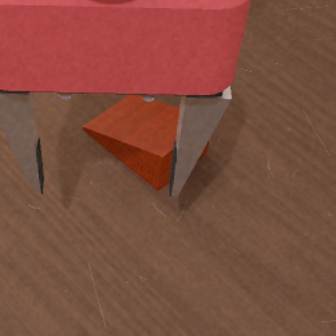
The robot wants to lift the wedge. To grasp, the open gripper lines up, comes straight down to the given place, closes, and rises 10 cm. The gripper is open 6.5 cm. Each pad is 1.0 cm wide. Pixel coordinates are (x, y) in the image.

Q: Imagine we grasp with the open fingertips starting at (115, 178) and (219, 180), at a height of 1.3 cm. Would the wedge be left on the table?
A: Yes.
